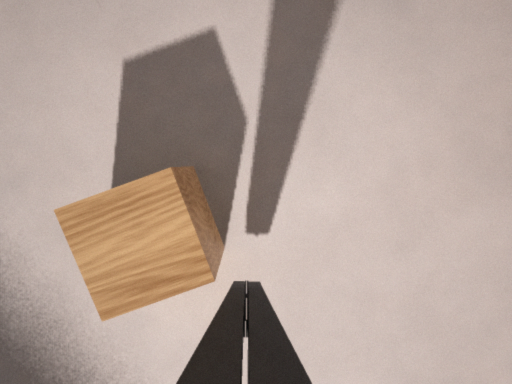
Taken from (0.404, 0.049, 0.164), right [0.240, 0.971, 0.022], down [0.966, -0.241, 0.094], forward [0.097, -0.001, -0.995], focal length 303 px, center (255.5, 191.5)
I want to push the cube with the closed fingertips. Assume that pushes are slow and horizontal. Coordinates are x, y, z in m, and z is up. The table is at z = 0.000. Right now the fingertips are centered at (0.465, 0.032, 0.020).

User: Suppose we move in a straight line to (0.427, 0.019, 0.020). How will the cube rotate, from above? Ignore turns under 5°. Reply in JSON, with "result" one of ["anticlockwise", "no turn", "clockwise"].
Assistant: {"result": "anticlockwise"}

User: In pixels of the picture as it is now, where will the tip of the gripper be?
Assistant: (200, 225)

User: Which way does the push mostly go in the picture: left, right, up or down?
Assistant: up

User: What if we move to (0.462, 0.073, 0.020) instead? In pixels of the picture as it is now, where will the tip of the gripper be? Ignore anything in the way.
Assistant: (326, 266)

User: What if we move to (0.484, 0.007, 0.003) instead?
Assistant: (210, 320)

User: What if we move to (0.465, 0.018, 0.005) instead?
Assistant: (222, 285)

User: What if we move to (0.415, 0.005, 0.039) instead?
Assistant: (153, 214)

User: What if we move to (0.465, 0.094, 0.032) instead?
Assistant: (377, 269)
